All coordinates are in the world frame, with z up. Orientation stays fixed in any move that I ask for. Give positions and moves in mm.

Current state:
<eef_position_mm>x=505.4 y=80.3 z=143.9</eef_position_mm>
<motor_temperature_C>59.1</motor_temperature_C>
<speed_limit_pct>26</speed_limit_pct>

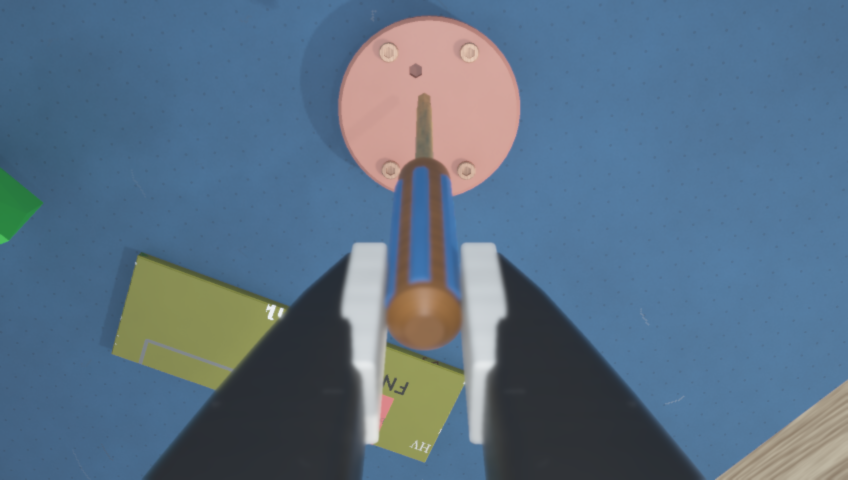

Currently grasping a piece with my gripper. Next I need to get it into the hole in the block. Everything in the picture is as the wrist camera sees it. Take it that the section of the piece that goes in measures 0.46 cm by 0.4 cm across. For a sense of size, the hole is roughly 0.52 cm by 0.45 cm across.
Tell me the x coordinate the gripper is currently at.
505.4

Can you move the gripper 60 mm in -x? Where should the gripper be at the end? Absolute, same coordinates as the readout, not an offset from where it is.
x=445.4 y=80.3 z=143.9

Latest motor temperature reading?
59.1 C
